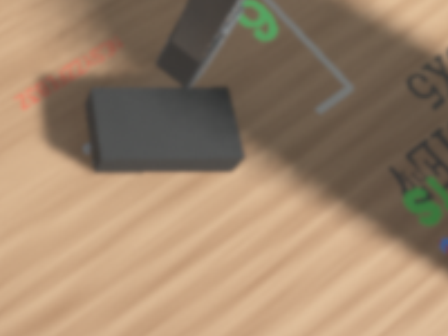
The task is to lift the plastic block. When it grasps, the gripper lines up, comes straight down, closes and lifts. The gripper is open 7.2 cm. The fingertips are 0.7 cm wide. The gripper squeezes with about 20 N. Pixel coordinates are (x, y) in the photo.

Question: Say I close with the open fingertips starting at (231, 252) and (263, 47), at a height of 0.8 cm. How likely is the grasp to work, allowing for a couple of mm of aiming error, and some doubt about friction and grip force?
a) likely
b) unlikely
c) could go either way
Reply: b
